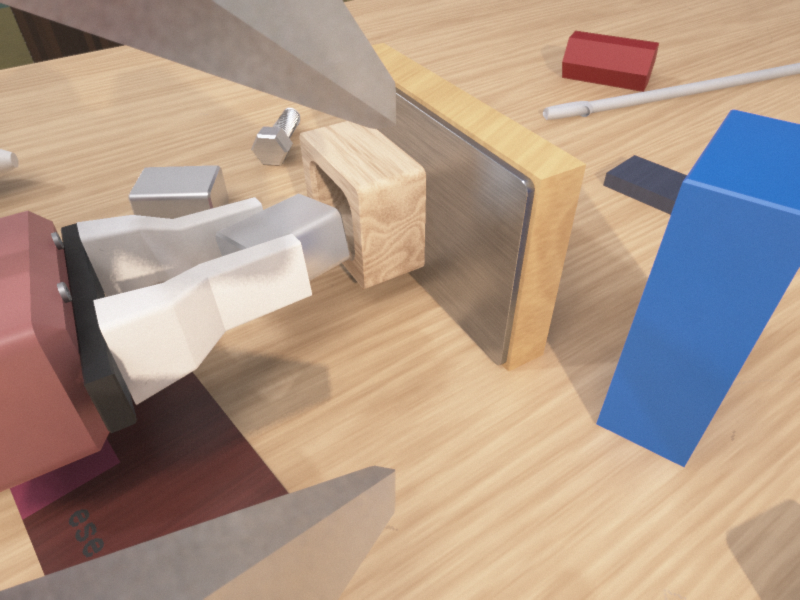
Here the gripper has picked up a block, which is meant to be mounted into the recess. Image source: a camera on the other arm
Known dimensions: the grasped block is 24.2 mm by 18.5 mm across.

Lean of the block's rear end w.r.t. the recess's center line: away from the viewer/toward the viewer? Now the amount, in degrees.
toward, 11°

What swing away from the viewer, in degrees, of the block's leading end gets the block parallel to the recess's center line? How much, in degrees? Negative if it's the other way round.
-11

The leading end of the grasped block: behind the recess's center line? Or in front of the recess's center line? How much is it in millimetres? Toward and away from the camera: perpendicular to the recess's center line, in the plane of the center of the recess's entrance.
in front, 5.3 mm

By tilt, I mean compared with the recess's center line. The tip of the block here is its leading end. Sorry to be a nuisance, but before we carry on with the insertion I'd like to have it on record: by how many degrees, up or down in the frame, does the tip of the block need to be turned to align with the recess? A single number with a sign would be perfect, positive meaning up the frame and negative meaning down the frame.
-8°

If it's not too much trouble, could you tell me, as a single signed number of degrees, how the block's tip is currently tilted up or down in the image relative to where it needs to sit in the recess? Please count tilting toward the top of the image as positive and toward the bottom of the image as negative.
+8°

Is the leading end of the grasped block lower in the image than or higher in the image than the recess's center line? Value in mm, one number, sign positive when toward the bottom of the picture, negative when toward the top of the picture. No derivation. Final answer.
3.8

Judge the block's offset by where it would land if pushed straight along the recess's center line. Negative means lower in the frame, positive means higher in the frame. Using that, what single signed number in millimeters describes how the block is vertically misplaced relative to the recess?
-3.8 mm

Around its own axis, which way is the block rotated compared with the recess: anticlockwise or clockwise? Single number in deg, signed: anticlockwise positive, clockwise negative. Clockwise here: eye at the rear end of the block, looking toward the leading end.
10

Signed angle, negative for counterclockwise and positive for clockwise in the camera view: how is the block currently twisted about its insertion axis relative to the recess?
-10°
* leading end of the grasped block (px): (324, 225)
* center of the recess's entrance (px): (331, 210)
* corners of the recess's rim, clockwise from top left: (309, 160), (348, 200), (353, 262), (317, 219)
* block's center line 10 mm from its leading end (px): (299, 238)
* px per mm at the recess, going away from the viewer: 0.9
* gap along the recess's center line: 5.5 mm
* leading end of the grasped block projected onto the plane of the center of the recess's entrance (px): (340, 220)
